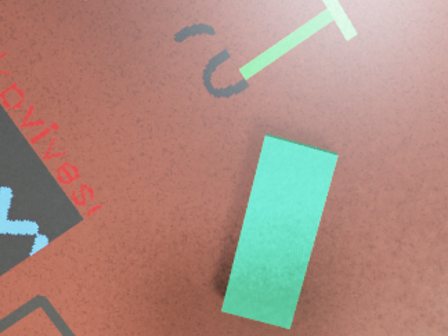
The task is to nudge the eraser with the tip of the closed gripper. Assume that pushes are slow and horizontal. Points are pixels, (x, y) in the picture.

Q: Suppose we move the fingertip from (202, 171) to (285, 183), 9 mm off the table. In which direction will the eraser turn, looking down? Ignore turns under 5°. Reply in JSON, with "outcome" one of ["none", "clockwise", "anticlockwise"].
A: {"outcome": "clockwise"}
